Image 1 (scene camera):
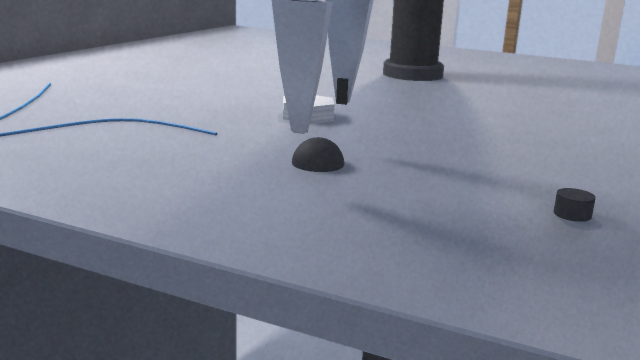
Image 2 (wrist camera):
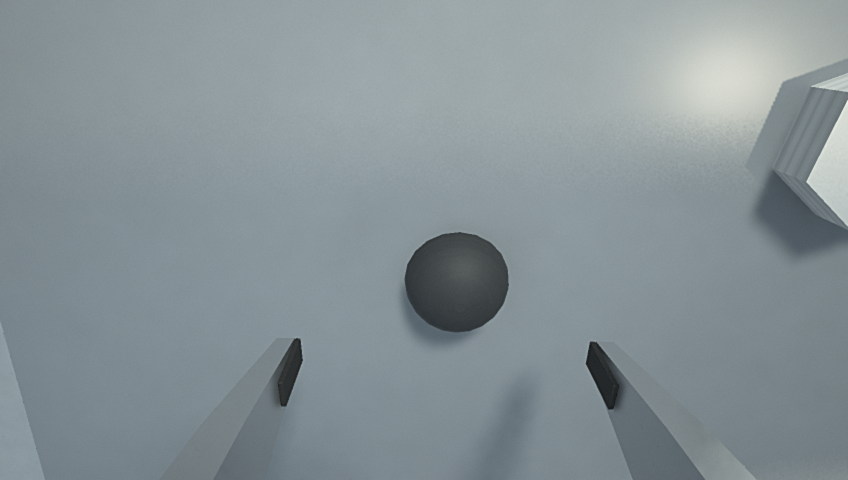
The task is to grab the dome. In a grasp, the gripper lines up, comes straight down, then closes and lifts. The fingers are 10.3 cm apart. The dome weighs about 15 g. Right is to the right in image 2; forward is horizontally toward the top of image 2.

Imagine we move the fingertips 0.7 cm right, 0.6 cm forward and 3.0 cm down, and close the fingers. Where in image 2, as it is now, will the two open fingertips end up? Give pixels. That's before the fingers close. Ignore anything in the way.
[333, 291] and [582, 294]

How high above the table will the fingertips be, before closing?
1.4 cm

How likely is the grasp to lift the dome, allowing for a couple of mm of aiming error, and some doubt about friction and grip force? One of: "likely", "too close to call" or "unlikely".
too close to call

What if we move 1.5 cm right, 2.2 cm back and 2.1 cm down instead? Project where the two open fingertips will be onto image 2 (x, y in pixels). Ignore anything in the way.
[354, 361] and [599, 363]

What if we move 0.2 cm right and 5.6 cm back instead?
[321, 461] and [572, 463]

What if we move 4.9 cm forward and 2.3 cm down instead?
[302, 199] and [585, 203]

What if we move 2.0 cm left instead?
[245, 349] and [531, 352]

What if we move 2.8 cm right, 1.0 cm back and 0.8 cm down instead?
[382, 358] and [649, 361]

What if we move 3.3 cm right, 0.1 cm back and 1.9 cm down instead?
[396, 320] and [653, 323]
